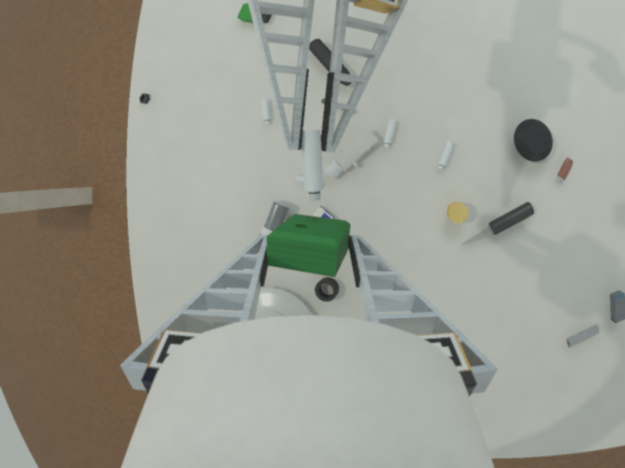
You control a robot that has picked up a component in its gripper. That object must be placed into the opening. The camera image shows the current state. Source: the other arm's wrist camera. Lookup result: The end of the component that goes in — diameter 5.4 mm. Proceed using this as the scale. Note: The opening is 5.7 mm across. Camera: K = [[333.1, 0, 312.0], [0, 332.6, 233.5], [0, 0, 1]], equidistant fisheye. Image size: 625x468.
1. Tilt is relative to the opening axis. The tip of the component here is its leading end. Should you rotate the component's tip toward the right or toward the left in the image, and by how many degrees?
Toward the left, 7°

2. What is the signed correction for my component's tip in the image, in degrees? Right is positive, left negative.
-7°

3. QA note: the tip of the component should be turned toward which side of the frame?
Left

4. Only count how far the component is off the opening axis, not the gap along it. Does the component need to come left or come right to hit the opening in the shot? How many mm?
Left, 5 mm

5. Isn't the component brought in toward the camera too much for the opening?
No
